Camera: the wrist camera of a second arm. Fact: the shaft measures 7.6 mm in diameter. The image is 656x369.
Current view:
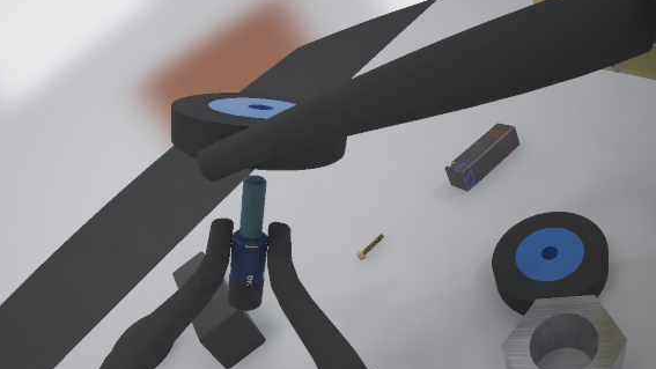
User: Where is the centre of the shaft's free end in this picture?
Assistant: (255, 178)
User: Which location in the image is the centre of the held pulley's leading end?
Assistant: (258, 142)
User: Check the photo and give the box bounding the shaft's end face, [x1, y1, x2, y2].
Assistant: [246, 174, 264, 181]
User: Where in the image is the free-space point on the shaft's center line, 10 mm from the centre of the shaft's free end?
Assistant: (257, 147)
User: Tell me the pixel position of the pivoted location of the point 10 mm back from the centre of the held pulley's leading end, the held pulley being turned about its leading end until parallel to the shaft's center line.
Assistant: (260, 110)
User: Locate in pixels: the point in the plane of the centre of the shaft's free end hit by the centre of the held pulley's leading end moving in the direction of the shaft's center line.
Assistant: (255, 178)
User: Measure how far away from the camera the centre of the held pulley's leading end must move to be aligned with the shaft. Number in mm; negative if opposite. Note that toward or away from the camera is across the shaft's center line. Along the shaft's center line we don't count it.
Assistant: 0.0
